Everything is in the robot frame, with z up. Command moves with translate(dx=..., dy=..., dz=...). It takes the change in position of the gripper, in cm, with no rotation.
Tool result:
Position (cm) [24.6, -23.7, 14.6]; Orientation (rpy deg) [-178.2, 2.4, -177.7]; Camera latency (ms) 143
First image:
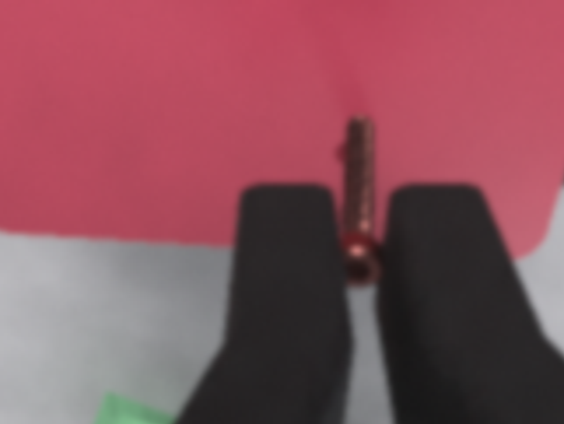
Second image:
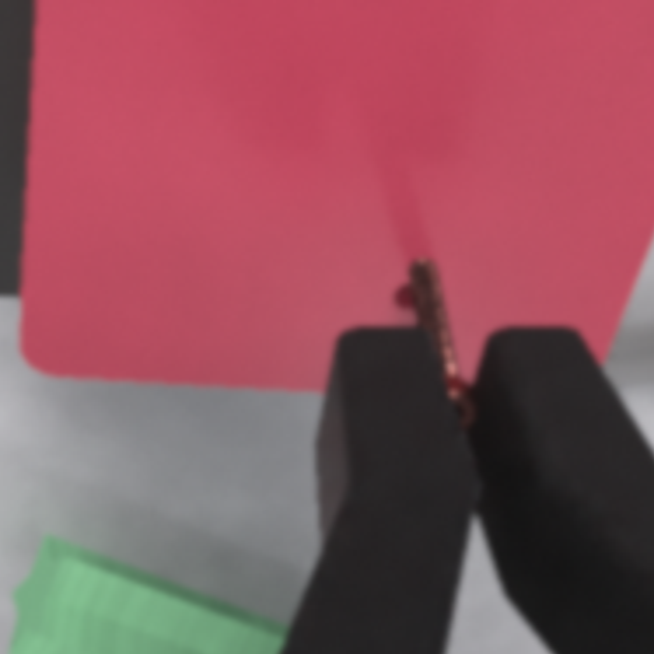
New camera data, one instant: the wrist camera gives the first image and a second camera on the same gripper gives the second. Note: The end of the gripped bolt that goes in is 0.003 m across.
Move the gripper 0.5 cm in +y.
translate(dx=0.0, dy=0.5, dz=0.0)
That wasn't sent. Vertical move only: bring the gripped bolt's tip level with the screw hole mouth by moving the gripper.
translate(dx=0.0, dy=0.0, dz=0.0)
